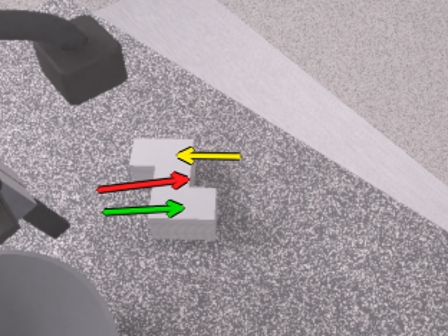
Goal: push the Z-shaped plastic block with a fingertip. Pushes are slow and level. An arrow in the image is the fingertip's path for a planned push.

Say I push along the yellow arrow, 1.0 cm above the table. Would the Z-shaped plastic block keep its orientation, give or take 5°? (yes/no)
no

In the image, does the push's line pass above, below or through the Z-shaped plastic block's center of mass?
Above it

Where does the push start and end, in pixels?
From [238, 156] to [180, 155]
